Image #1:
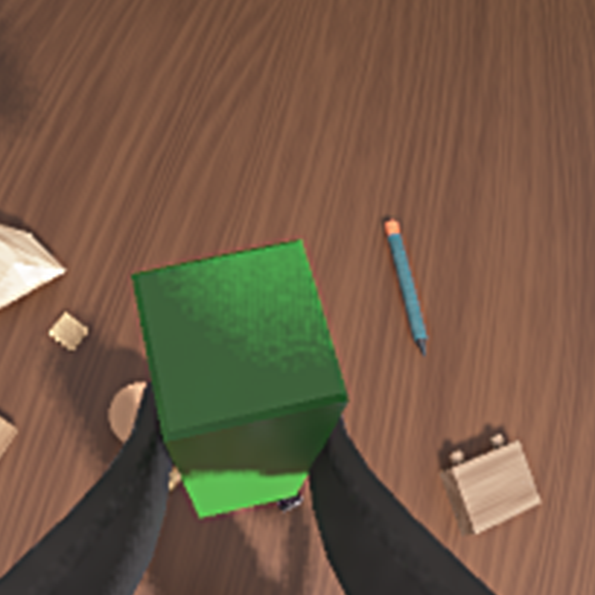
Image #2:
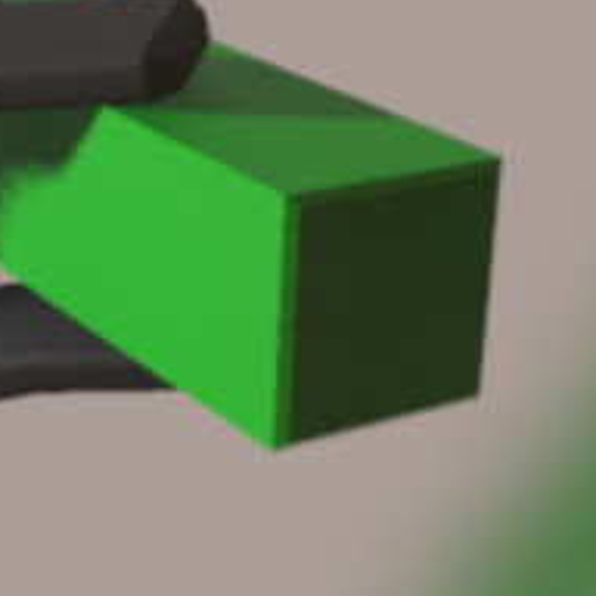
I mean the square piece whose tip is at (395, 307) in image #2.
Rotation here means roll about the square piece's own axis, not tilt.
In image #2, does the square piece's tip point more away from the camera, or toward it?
Toward
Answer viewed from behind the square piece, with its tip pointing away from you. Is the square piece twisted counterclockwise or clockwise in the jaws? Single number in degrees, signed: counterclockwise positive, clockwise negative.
13.1
